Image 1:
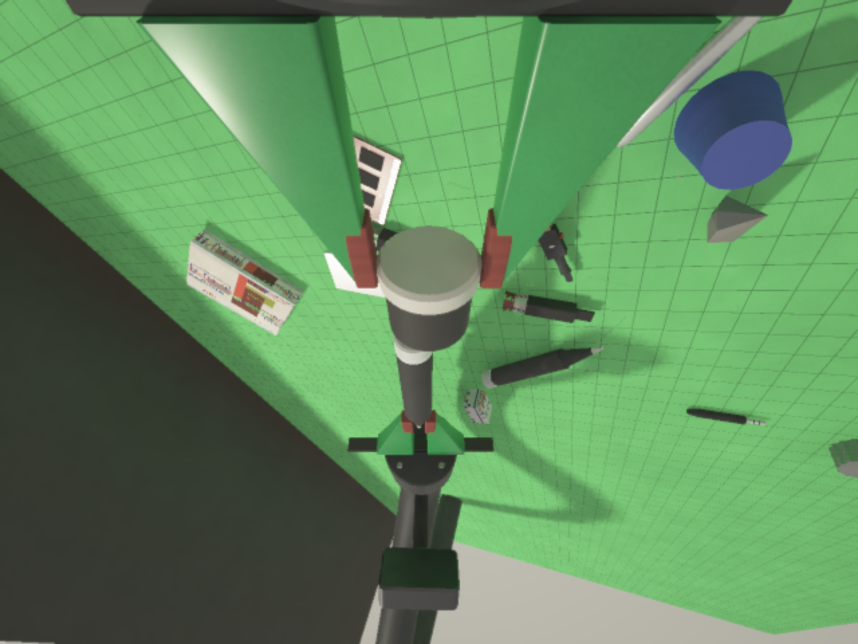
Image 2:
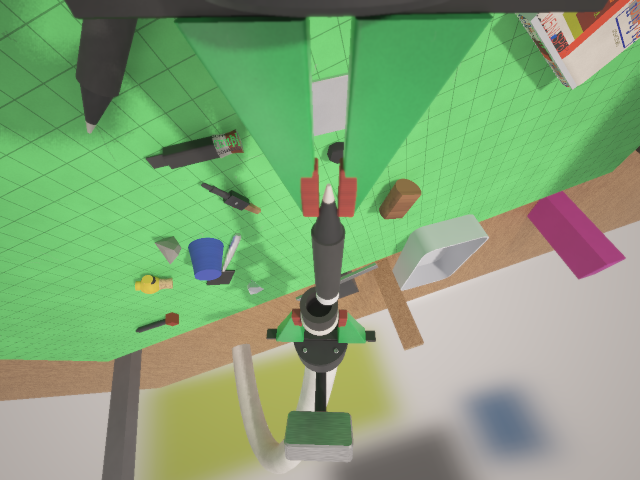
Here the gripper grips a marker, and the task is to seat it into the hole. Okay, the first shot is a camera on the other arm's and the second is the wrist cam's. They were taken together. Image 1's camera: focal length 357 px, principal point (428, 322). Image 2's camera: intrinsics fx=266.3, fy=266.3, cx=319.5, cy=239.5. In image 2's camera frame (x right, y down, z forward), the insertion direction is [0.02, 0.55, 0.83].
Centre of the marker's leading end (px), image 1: (413, 334)
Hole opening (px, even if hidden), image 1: (428, 317)
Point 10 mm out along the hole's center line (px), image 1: (428, 331)
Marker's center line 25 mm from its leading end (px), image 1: (415, 363)
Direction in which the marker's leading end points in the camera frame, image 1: [0.00, -0.58, -0.81]
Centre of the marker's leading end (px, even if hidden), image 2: (327, 294)
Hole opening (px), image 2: (318, 304)
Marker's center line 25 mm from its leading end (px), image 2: (327, 280)
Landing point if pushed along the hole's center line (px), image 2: (327, 301)
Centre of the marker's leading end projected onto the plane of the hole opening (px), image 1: (411, 313)
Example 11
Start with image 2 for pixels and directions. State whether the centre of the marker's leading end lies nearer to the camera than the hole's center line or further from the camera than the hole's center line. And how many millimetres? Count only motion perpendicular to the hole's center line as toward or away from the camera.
1.7 mm further
